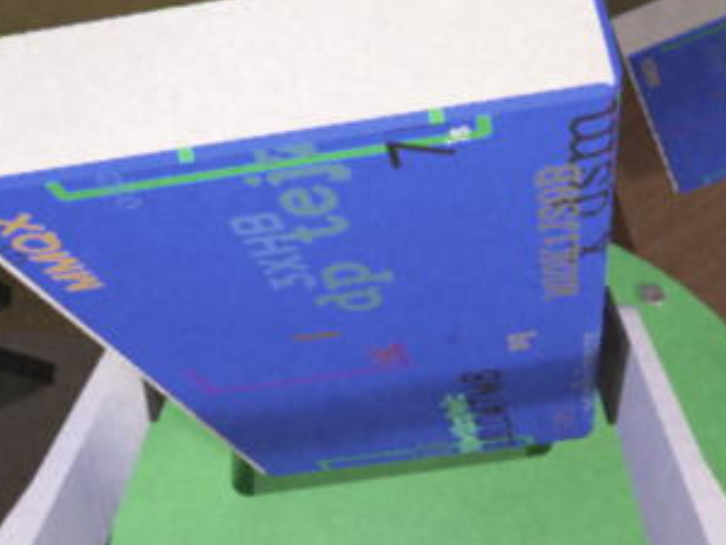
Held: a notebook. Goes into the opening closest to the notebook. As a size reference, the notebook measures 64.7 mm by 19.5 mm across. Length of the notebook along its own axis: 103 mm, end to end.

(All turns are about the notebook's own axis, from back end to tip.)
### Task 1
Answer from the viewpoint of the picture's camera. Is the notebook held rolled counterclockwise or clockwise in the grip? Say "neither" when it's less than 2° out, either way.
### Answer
counterclockwise
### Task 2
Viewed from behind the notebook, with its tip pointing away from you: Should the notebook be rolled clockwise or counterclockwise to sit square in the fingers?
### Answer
clockwise
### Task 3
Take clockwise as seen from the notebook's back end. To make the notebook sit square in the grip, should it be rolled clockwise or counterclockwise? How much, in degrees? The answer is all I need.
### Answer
clockwise, 5°
